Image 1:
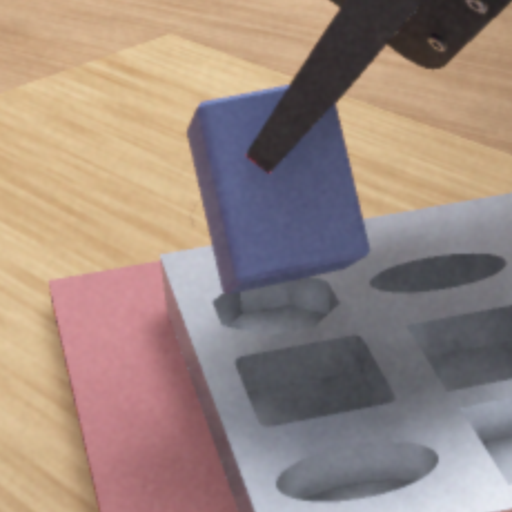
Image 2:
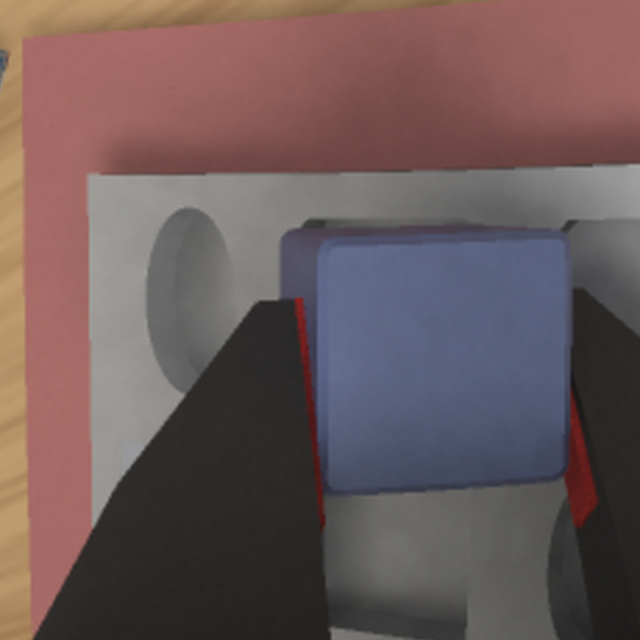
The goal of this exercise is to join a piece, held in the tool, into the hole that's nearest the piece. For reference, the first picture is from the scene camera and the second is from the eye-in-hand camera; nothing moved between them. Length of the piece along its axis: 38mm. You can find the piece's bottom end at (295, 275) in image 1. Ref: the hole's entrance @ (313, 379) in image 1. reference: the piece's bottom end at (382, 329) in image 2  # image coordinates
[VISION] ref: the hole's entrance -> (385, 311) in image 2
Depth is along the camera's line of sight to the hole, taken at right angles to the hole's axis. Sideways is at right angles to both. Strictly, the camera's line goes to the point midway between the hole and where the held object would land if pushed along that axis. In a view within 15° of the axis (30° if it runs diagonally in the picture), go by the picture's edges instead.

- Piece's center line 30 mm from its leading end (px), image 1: (263, 137)
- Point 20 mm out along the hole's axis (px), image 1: (306, 296)
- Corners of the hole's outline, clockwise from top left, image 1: (232, 357), (360, 333), (398, 401), (261, 428)
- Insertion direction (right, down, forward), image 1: [0.07, 0.89, 0.45]
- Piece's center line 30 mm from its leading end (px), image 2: (433, 356)
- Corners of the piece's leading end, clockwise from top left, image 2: (286, 235), (475, 230), (474, 418), (286, 427)
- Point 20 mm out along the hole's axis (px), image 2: (331, 329)
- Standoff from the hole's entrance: 21 mm
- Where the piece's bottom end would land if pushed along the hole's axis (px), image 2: (433, 310)
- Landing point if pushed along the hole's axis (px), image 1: (302, 360)

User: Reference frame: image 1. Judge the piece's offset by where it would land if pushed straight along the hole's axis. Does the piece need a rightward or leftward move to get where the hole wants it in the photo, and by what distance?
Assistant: Rightward, 2 mm

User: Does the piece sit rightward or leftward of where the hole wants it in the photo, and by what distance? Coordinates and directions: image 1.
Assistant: Leftward, 2 mm

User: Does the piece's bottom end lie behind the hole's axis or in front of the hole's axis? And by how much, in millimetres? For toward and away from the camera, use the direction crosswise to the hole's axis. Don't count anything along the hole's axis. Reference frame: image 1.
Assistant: Behind, 8 mm

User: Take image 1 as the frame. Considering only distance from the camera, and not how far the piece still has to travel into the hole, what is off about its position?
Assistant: It is too far from the camera

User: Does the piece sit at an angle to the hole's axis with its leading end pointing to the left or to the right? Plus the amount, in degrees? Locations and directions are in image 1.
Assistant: Right, 8°

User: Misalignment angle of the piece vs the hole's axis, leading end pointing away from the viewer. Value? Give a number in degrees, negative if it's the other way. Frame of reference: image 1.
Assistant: -32

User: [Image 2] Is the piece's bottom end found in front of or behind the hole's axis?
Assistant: In front

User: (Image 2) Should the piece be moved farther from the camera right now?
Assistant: Yes
